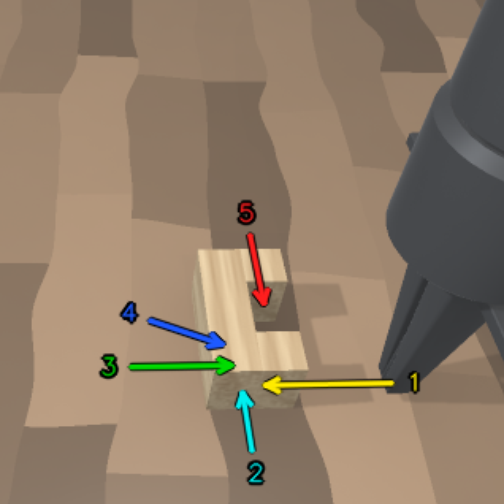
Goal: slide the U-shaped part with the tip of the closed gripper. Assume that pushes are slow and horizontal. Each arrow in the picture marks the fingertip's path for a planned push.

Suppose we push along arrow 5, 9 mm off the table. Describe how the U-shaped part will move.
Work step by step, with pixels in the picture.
The push goes from (250, 235) to (264, 303).
In the picture, it goes mostly down.
The center of mass is at (238, 326). Projected to the push's height, it's at (236, 335).
The push's line passes right of the center of mass.
Pushing down, right of the center of mass, turns it clockwise.
Answer: It slides, and turns clockwise by about 10° (seen from above).
